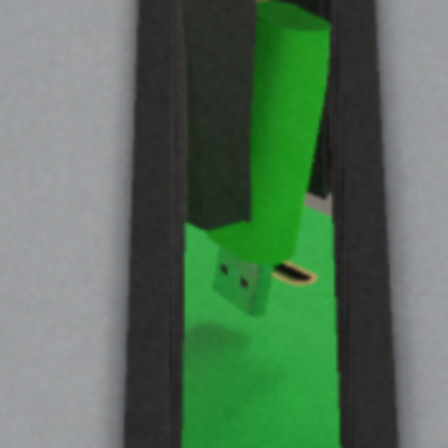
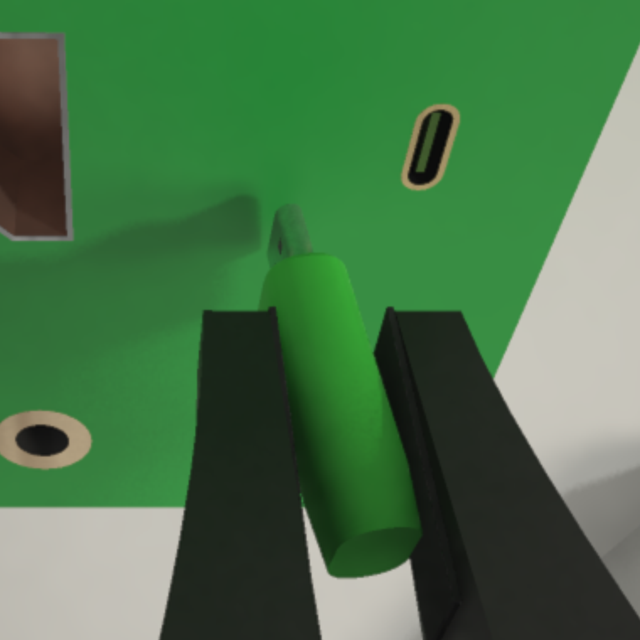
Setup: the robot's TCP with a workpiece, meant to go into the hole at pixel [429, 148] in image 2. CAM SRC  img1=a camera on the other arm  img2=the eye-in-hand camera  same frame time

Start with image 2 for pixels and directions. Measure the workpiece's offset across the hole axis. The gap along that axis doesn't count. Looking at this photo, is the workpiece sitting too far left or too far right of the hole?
It's sitting too far left.

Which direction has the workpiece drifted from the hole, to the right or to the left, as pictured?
It has drifted to the left.

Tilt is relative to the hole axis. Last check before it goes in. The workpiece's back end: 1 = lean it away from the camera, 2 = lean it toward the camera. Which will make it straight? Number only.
2

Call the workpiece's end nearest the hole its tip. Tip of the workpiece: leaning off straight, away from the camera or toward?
Toward

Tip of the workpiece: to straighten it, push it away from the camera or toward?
Away

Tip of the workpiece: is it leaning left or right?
Left.

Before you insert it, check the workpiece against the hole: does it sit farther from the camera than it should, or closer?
Farther
